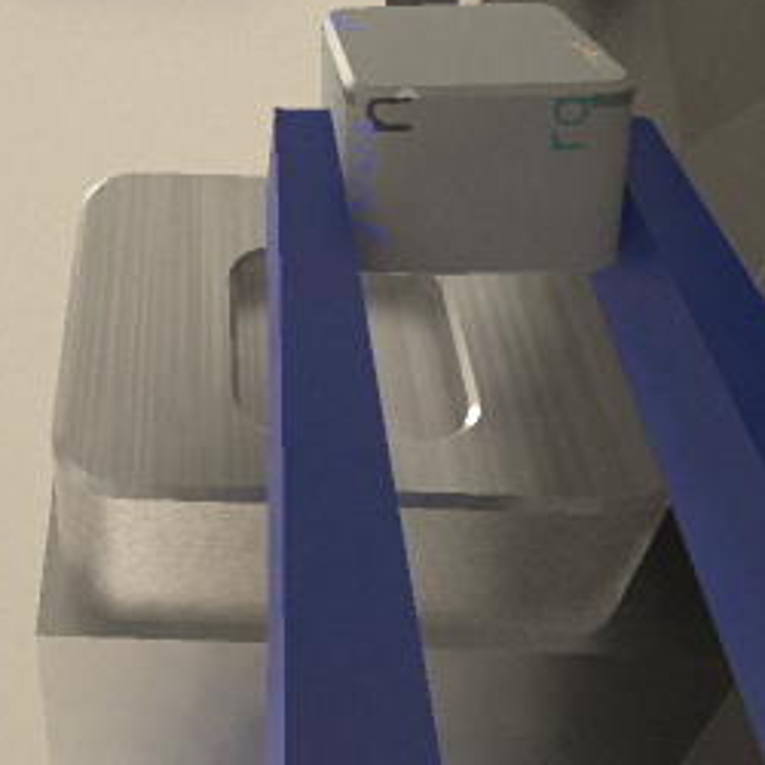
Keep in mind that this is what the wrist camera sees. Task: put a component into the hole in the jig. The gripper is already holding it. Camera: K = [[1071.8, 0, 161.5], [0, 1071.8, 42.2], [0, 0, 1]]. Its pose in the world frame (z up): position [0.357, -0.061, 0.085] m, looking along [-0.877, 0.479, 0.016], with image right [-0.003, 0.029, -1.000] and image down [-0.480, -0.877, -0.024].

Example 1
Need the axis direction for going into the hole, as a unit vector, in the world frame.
[-0.90, -0.43, 0.00]

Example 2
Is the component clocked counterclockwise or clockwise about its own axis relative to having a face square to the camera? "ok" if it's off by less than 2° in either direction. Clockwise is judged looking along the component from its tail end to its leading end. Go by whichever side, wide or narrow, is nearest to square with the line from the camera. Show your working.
Across its leading end, its midline runs from [337, 215] to [572, 211]
Square to the camera, that would run from [337, 202] to [578, 224]
So it's rolled about 14° counterclockwise
=> Counterclockwise

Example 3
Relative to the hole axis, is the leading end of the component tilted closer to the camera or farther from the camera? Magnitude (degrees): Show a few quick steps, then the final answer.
If it were straight, the component would be seen about 47° from end-on
It's seen about 63° from end-on
Its tail end leans 63 - 47 = 16° farther from the camera, so its leading end points closer to the camera
=> 16° closer

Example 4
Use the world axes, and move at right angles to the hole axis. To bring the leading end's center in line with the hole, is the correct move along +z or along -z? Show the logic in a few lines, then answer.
Move right ≈ -10.2 mm, along [0.12, -0.26, -0.96]
Move farther from the camera ≈ 14.4 mm, along [-0.41, 0.86, -0.29]
z: -10.2 × -0.96 + 14.4 × -0.29 = 5.6 mm
=> +z

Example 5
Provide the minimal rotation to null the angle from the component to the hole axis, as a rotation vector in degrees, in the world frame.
[-1, 3, -17]

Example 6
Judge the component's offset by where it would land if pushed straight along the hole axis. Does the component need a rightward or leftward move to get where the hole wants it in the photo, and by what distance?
Leftward, 10.2 mm

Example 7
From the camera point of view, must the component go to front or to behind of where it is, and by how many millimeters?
To behind, 14.4 mm

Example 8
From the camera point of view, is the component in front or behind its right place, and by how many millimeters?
In front, 14.4 mm

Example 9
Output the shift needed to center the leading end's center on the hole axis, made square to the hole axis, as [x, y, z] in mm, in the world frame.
[-7.2, 15.1, 5.7]
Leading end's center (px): [454, 213]
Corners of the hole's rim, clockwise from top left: [234, 251], [436, 256], [479, 434], [241, 427]
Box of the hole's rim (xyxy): [234, 251, 479, 434]
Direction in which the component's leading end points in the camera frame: [0.04, 0.95, 0.32]

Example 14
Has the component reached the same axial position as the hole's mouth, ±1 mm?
No
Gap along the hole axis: 42.3 mm
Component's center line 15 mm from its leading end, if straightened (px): [478, 111]
